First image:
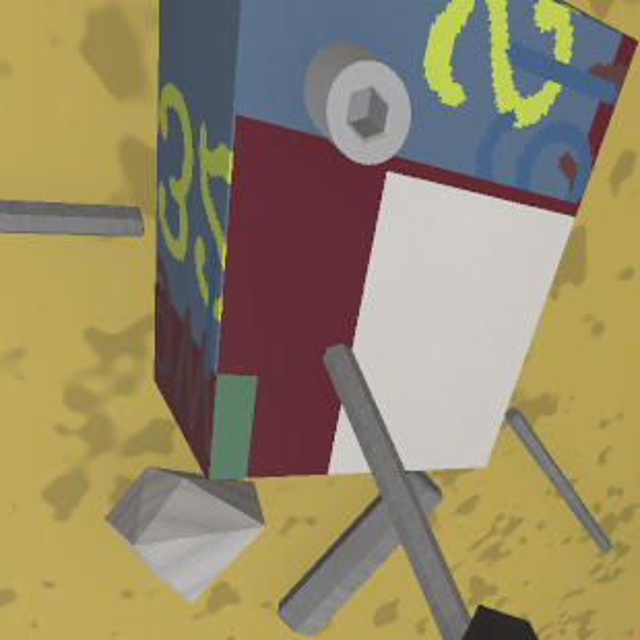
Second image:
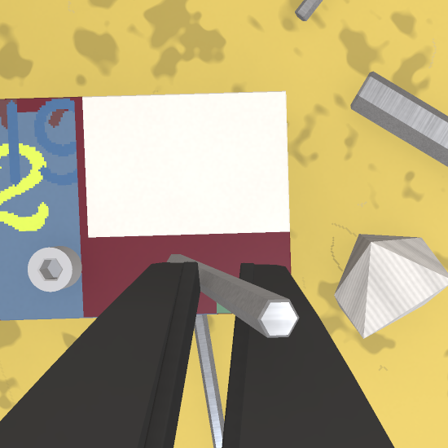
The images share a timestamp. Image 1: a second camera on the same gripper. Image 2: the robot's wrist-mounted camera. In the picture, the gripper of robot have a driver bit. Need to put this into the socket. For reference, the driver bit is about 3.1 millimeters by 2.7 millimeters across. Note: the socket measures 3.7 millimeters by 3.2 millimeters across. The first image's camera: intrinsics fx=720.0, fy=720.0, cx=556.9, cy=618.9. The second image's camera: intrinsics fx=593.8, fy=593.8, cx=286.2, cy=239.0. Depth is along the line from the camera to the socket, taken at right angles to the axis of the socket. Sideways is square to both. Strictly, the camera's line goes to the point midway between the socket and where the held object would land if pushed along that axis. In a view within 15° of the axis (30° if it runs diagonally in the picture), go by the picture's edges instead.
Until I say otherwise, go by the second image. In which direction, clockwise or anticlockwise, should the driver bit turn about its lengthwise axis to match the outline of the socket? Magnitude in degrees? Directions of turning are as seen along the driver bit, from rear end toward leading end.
Anticlockwise, 3°
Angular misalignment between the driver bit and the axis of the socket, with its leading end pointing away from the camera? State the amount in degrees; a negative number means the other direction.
17
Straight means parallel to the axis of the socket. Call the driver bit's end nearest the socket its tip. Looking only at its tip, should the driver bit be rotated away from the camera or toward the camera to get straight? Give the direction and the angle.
Toward the camera, 17°
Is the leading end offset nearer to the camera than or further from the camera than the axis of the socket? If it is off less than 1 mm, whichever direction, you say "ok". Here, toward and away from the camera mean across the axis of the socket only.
Nearer
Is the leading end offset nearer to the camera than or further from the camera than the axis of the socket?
Nearer
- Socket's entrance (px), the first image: (369, 114)
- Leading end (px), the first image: (337, 353)
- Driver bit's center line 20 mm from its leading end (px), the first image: (409, 519)
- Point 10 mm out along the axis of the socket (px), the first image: (426, 163)
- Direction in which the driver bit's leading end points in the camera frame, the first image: [-0.42, -0.87, 0.26]
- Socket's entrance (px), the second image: (49, 269)
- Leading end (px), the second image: (175, 262)
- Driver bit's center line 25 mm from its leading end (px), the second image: (200, 275)
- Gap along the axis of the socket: 0.5 mm
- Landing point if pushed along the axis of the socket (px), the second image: (176, 262)
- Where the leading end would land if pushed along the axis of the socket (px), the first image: (334, 350)
